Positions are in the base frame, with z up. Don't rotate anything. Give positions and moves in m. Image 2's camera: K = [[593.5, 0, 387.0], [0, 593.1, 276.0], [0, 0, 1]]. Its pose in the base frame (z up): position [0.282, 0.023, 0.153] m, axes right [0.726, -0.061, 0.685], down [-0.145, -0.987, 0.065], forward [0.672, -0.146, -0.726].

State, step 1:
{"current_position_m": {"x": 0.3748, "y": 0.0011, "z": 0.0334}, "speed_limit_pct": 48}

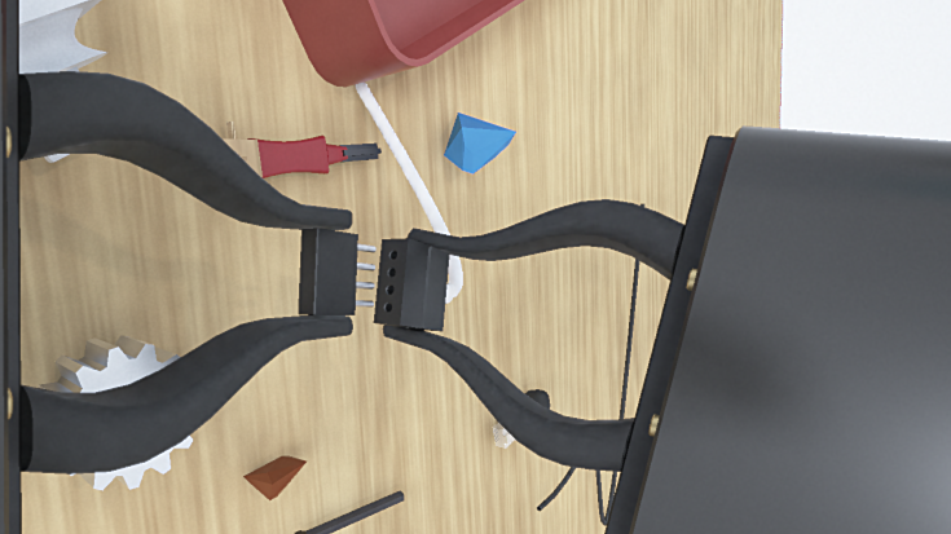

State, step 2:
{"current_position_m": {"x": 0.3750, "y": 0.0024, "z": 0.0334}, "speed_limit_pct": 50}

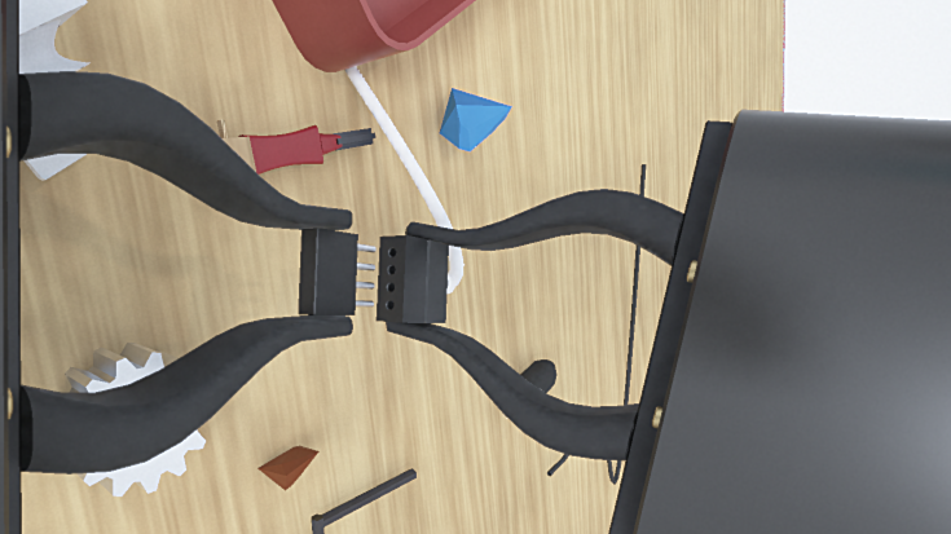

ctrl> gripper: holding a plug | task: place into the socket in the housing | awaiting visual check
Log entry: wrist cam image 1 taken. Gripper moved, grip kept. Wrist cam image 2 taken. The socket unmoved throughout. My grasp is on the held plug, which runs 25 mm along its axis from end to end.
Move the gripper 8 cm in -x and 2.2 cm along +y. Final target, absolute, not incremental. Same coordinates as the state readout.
{"x": 0.2950, "y": 0.0244, "z": 0.0334}
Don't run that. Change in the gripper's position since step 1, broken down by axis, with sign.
{"x": 0.0002, "y": 0.0013, "z": 0.0000}
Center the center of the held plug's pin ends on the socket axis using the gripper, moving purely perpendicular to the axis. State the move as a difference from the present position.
{"x": 0.0000, "y": 0.0000, "z": 0.0002}
